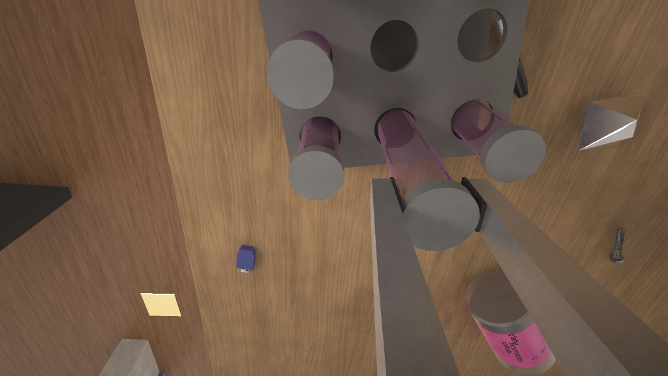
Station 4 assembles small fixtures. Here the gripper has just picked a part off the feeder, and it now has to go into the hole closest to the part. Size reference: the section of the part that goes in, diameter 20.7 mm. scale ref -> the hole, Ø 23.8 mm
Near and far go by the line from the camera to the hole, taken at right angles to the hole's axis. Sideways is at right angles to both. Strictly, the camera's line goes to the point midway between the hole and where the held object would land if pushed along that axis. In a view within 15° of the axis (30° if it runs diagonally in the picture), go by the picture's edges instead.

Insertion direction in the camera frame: [0.00, -0.51, 0.86]
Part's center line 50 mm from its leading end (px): [415, 168]
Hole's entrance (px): [395, 128]
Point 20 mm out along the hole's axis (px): [401, 142]
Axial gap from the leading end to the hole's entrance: 2.7 mm
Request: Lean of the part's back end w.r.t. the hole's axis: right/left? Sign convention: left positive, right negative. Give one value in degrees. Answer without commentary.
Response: 0.5
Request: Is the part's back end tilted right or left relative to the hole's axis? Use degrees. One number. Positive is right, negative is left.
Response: -0.5
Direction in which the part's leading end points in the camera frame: [0.01, -0.51, 0.86]
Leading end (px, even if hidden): [396, 127]
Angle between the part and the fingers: 0.7°
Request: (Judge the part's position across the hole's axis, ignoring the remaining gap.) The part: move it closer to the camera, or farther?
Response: Farther
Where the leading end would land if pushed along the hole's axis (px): [395, 126]
